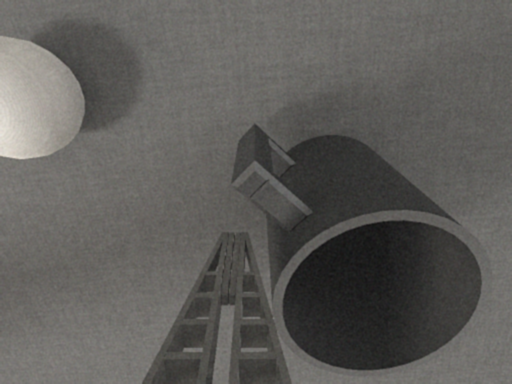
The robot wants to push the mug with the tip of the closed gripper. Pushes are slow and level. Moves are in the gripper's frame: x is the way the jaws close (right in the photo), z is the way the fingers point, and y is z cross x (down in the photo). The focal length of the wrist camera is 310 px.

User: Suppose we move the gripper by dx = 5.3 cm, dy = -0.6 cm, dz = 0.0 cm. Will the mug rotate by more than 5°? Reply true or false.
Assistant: true

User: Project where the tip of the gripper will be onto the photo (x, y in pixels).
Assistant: (371, 225)

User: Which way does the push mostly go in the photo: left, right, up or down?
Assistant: right

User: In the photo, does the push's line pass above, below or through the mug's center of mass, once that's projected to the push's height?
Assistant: Above it

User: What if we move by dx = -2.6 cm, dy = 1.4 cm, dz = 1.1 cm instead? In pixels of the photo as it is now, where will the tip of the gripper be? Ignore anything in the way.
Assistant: (179, 251)

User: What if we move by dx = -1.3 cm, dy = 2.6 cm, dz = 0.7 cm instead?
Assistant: (208, 277)

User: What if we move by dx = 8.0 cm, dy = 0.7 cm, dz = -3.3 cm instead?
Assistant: (490, 316)

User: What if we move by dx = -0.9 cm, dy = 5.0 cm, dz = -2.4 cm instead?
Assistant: (211, 377)

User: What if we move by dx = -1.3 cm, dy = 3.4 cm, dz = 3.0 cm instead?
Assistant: (214, 261)

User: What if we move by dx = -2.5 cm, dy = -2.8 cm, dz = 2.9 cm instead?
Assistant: (180, 147)

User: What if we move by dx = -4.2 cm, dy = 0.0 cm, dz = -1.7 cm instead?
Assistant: (109, 265)

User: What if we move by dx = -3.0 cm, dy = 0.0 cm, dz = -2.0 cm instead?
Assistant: (141, 271)
